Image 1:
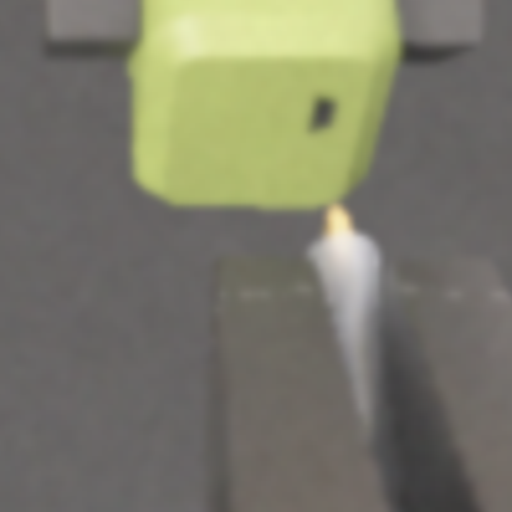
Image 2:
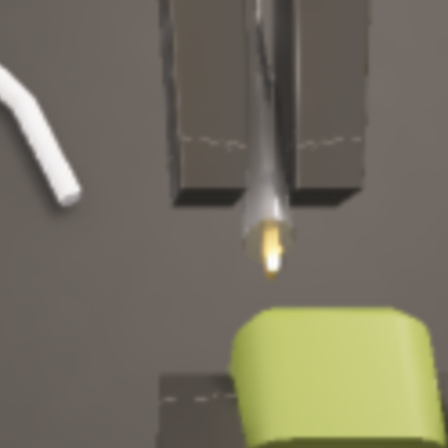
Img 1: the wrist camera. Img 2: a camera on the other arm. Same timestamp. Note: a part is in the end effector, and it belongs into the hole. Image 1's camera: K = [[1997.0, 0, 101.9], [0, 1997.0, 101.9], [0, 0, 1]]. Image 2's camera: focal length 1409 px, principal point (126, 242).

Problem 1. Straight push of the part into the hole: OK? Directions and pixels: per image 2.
Yes. It's lined up and straight, so push it straight in.
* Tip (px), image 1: (334, 213)
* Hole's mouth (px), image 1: (323, 114)
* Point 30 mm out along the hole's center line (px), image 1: (358, 455)
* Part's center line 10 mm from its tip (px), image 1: (346, 326)
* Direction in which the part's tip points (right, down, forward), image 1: [-0.02, -0.81, 0.59]
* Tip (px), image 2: (272, 274)
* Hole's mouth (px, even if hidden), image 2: (279, 348)
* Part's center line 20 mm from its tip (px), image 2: (259, 136)
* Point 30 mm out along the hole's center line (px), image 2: (259, 132)
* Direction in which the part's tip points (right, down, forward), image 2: [0.02, 0.81, -0.59]
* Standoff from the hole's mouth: 9.5 mm
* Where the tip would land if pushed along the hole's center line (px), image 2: (279, 347)
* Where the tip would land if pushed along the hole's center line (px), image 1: (324, 114)
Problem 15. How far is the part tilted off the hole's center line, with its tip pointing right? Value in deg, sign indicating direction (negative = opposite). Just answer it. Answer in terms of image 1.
0.0
